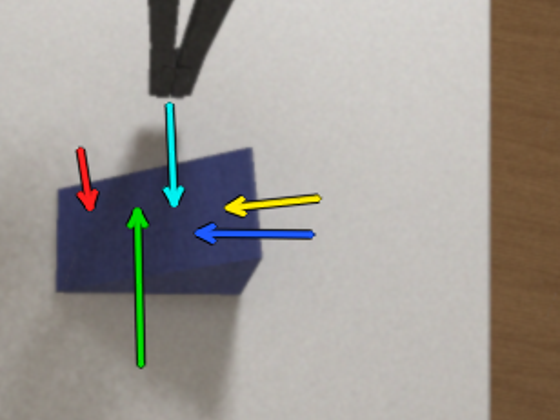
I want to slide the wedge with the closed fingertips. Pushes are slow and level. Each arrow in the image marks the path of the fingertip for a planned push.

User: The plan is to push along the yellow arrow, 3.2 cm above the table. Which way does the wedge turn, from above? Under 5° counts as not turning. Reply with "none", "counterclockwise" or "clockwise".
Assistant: none

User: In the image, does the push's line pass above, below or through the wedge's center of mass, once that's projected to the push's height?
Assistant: Through it

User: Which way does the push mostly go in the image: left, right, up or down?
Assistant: left
